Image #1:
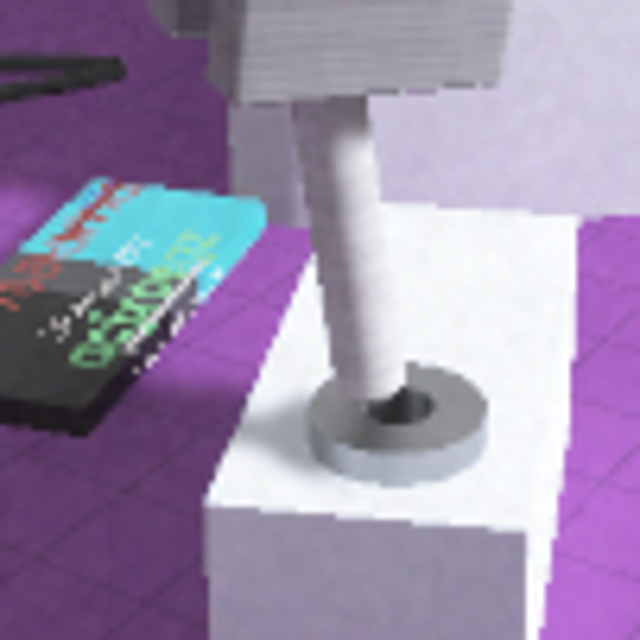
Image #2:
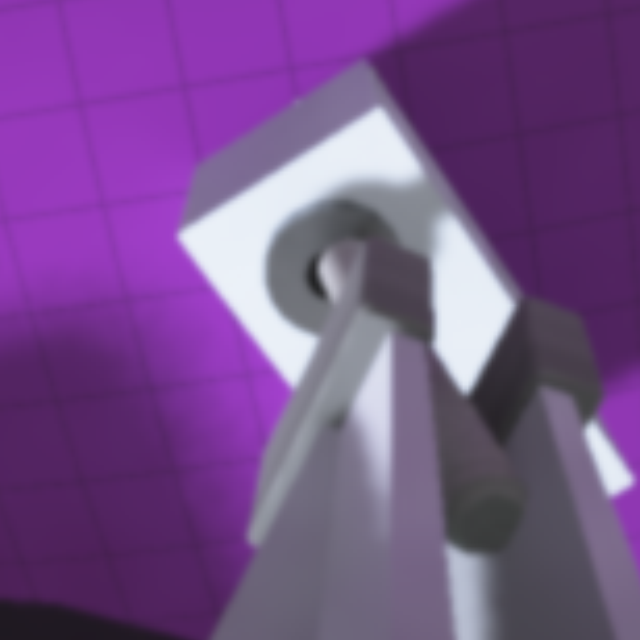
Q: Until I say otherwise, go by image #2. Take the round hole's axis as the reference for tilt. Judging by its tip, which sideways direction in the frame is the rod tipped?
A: Left
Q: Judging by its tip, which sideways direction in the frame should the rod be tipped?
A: Right
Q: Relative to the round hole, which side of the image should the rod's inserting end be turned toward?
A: Right
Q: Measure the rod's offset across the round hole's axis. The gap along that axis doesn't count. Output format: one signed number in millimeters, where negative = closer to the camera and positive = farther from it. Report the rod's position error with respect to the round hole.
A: -2.2
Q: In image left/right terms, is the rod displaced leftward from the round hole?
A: No
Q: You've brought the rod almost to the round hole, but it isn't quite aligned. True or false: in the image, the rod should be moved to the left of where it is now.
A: True
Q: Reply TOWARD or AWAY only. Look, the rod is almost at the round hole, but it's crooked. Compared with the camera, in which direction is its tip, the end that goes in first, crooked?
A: AWAY
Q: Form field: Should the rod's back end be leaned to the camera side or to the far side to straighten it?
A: The back end should be leaned 2.9° to the far side.
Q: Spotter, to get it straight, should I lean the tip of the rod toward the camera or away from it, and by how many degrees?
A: Toward the camera, 2.9°
